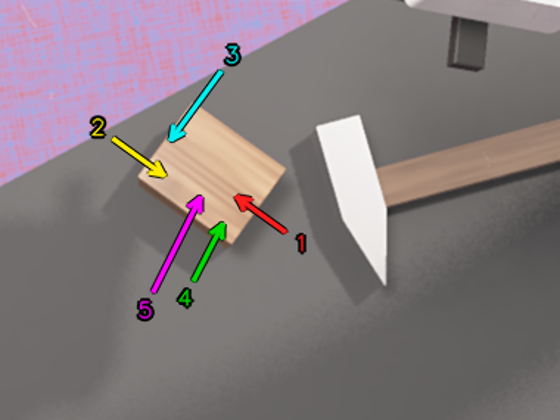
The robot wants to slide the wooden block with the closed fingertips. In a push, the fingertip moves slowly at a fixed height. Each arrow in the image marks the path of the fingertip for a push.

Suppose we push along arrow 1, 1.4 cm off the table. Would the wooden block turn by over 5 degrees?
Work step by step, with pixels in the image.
The push goes from (284, 231) to (237, 197).
In the image, it goes mostly left.
The center of mass is at (210, 177).
The push's line passes through the center of mass.
Pushing left, through the center of mass, slides it with almost no turn.
Answer: No.
